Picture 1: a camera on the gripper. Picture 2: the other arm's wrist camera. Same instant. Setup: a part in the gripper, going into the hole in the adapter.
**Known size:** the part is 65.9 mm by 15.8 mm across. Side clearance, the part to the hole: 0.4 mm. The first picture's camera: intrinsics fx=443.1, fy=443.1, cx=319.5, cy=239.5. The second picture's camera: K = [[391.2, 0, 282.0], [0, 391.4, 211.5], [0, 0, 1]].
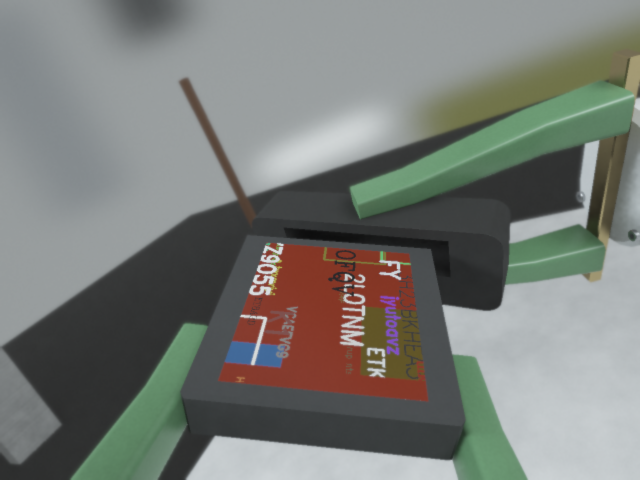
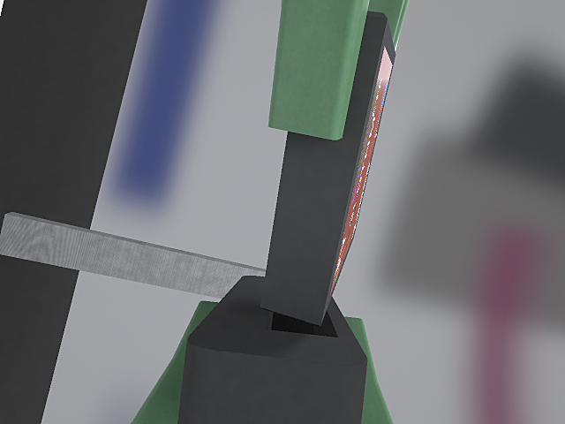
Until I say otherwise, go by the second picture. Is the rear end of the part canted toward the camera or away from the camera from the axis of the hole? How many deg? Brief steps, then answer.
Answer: If it were straight, the part would be seen about 84° from end-on
It's seen about 64° from end-on
Its rear end leans 84 - 64 = 20° toward the camera, so its leading end points away from the camera
Final answer: toward, 20°

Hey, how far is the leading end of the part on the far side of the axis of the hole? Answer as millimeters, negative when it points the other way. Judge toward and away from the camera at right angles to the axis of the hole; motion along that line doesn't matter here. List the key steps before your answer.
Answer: The second picture: leading end at (316, 267), hole at (298, 303)
The first picture: leading end at (336, 258), hole at (362, 250)
Let g be the gap along the axis, d the offset away from the second picture's camera, and s the offset to the right in the second picture
s ≈ 4.5 mm
In the second picture it looks 12.0 mm out along the axis: 0.98 g + 0.2 d = 12.0
In the first picture it looks -6.8 mm across the axis (right is positive): -0.89 d - 0.46 s = -6.8
Solving: g = 11.2 mm, d = 5.3 mm
Final answer: 5.3

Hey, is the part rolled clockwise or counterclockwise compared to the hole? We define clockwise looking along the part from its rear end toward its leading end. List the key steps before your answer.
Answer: Across its leading end, its midline runs from (296, 261) to (337, 273)
Matched to the hole, that would run from (296, 263) to (337, 270)
So it's rolled about 13° clockwise
Final answer: clockwise

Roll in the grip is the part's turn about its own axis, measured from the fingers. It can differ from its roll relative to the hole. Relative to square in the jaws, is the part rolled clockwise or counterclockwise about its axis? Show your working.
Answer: Across its leading end, its midline runs from (296, 261) to (337, 273)
Square in the fingers, that would run from (297, 261) to (337, 273)
So it's rolled about 2° counterclockwise
Final answer: counterclockwise

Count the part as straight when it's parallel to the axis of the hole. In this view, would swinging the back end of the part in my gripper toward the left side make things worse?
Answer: No

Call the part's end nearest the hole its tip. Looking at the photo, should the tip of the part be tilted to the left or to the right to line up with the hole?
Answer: To the right.

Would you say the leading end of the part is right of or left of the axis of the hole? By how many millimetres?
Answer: right, 4.5 mm

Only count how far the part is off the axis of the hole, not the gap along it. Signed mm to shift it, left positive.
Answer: 4.5 mm
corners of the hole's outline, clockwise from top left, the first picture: (283, 227), (448, 241), (450, 277), (293, 258)
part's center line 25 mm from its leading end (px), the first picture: (332, 303)
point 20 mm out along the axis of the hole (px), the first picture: (342, 285)
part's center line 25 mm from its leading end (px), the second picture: (331, 194)
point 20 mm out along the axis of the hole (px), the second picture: (305, 239)
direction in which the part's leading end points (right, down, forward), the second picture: [-0.15, 0.94, 0.32]
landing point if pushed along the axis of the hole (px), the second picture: (313, 301)
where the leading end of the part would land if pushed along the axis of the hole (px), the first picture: (348, 239)

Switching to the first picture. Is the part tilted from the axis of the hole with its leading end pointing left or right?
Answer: left

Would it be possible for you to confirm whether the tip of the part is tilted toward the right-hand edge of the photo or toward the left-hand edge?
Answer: It is tilted toward the left-hand edge.
